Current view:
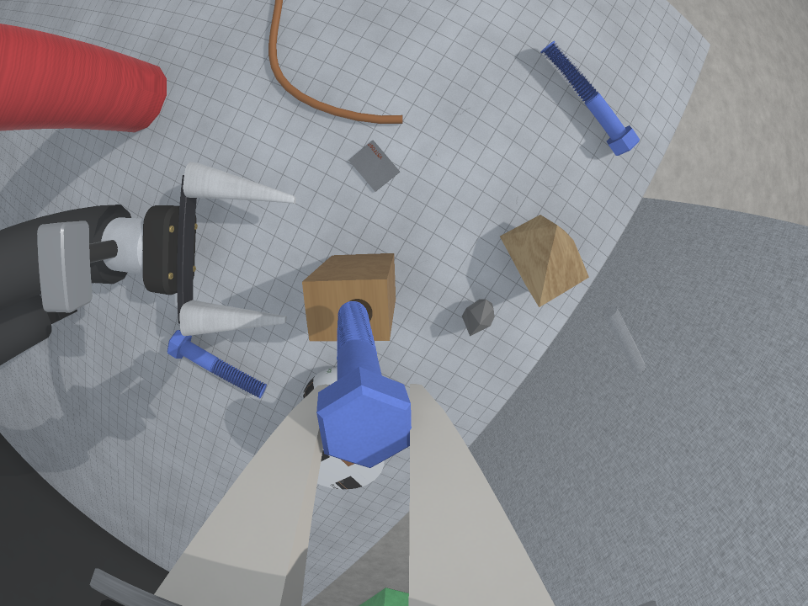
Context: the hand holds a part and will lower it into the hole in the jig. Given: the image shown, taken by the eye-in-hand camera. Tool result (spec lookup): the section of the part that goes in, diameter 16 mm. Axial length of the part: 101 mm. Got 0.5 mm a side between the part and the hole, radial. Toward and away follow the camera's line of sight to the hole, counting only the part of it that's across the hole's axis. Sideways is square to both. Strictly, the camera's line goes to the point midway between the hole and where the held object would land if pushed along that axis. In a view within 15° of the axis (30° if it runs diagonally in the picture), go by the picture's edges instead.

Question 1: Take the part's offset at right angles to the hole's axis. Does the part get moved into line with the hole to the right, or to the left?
right
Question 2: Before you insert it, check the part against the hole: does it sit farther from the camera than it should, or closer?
Closer
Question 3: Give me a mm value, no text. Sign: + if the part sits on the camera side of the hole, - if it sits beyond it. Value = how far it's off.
4.7
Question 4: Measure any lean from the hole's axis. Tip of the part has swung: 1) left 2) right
1
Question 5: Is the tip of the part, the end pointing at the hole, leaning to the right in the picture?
No
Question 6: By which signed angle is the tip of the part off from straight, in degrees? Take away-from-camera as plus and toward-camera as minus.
+6°
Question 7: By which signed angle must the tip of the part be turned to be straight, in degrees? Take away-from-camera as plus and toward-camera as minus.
-6°
